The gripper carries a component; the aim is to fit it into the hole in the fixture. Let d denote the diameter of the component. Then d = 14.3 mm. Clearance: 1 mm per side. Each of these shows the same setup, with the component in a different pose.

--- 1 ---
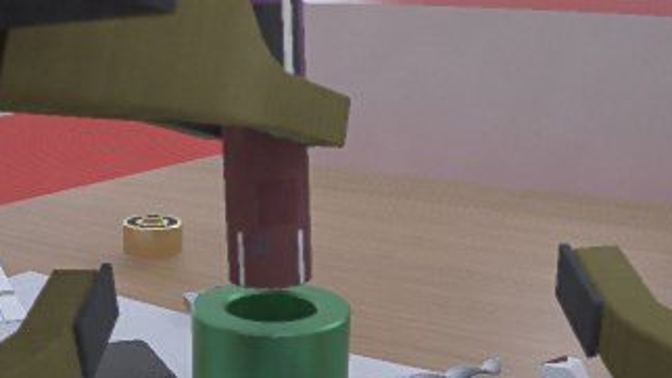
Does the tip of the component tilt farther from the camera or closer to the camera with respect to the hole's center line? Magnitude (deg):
2° closer
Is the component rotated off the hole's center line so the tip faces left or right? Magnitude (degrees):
3° right

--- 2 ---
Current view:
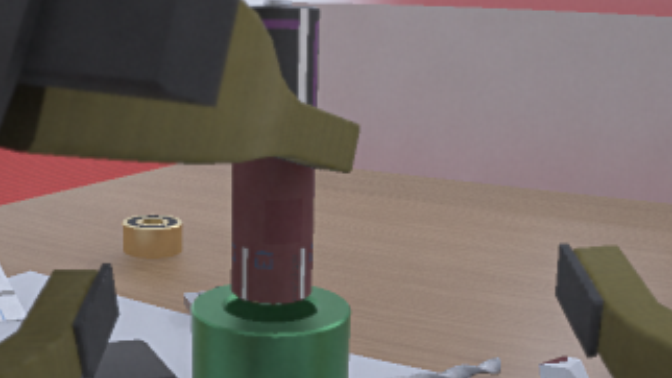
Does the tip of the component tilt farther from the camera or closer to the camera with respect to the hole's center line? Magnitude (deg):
0°
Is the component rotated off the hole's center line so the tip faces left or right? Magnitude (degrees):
0°

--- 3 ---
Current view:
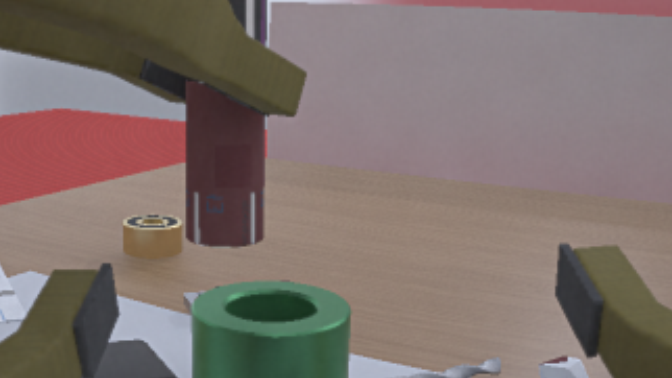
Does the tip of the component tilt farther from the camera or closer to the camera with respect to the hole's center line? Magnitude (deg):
0°
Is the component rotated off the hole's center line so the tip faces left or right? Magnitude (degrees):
0°

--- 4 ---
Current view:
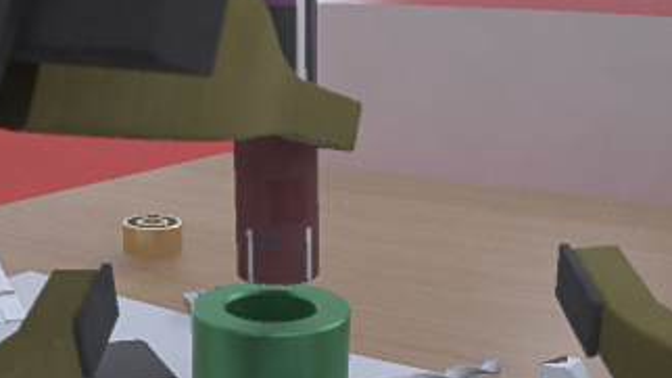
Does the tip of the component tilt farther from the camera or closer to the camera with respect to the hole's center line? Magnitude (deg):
1° closer
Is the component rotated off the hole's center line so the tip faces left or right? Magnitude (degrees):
2° right

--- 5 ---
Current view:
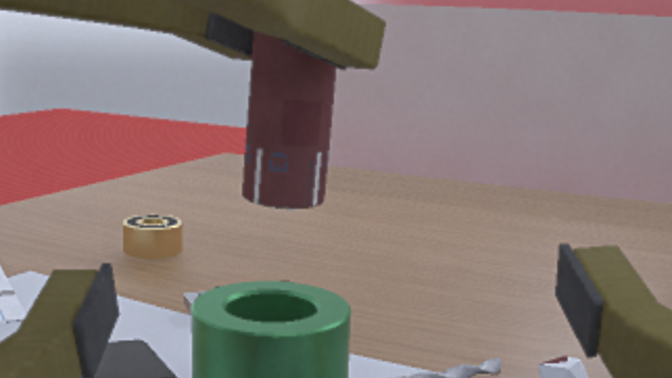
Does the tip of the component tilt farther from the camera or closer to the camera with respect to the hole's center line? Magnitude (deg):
3° farther
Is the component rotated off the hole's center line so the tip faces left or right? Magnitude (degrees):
3° left
